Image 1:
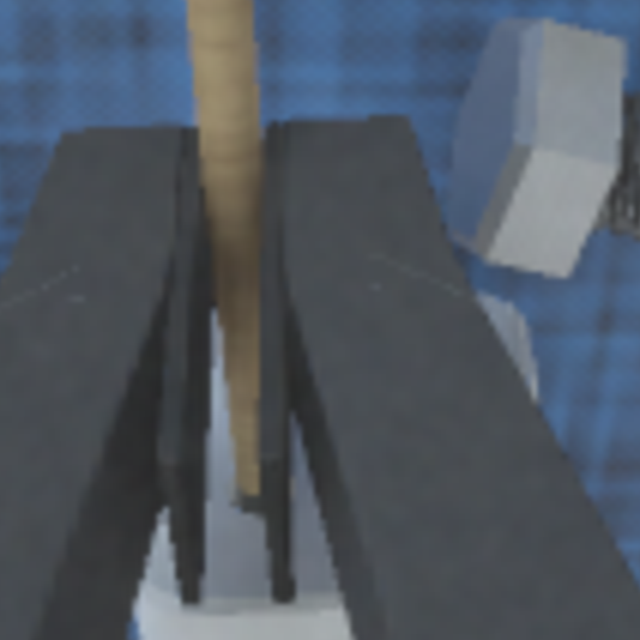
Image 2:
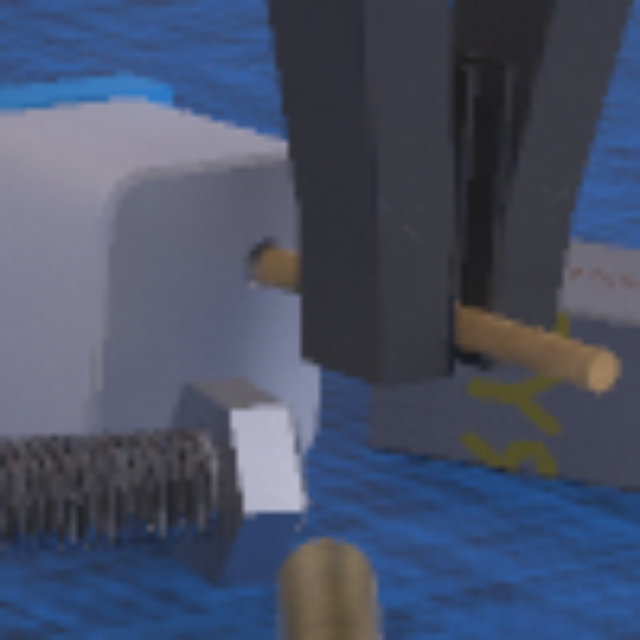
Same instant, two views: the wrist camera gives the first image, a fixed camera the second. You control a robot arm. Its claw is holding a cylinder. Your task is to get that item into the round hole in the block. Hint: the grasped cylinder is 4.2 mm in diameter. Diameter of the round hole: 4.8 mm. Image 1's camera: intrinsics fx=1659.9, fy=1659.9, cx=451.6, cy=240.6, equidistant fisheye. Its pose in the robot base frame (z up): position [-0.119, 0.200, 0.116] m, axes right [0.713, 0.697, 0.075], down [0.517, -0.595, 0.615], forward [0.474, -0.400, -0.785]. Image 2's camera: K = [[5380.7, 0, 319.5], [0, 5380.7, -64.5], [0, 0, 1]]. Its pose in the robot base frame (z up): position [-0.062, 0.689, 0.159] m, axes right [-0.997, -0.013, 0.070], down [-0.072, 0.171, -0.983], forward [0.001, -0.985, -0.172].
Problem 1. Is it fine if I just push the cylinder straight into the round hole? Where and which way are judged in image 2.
Yes. It's lined up and straight, so slide it straight in.
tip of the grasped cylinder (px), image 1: (262, 476)
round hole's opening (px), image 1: (261, 488)
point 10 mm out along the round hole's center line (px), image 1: (252, 397)
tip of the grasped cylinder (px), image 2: (272, 266)
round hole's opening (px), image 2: (264, 263)
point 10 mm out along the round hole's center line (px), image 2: (328, 284)
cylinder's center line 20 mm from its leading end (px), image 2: (402, 307)
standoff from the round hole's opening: 1.4 mm
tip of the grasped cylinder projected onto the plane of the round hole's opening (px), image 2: (263, 263)
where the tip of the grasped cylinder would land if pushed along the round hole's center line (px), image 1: (263, 489)
